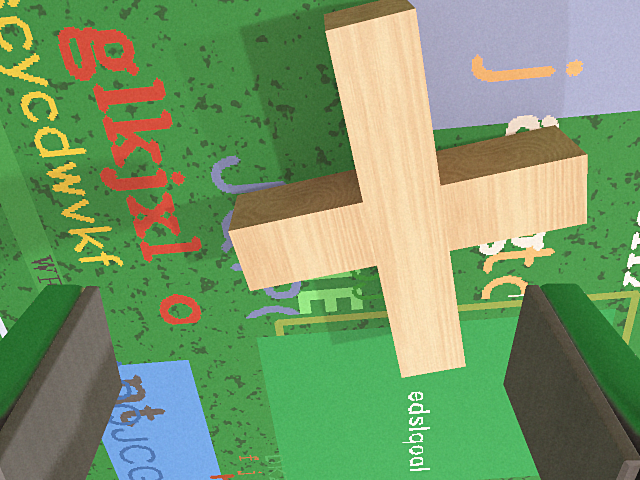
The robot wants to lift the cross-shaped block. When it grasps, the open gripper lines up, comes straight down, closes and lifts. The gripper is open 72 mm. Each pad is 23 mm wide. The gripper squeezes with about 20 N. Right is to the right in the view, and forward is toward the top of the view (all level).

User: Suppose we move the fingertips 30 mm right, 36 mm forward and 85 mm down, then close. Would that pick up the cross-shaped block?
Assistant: Yes
